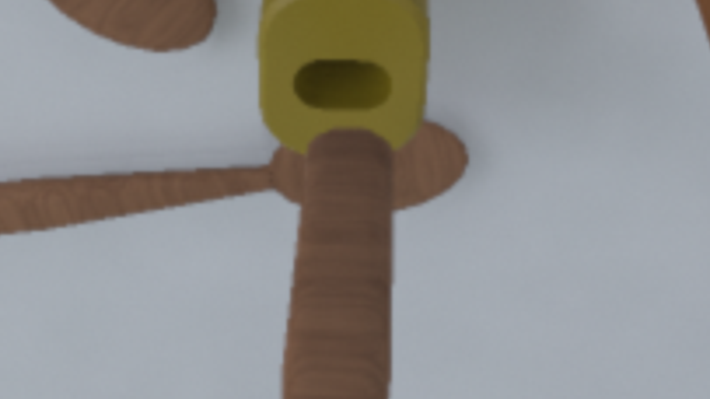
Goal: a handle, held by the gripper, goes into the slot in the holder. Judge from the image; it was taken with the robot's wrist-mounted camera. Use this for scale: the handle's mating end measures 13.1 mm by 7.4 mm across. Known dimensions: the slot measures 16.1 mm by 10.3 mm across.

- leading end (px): (350, 139)
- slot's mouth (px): (342, 85)
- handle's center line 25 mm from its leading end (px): (345, 235)
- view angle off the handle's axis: 31 degrees
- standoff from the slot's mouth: 12.4 mm
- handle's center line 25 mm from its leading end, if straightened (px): (347, 257)
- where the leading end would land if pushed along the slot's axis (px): (352, 89)

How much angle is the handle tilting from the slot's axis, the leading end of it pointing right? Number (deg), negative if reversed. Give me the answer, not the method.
1

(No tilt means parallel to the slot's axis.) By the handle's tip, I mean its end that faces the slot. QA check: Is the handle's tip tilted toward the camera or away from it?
The tip is tilted 9° away from the camera.

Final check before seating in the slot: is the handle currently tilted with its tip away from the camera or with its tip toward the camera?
It is tilted with its tip 9° away from the camera.
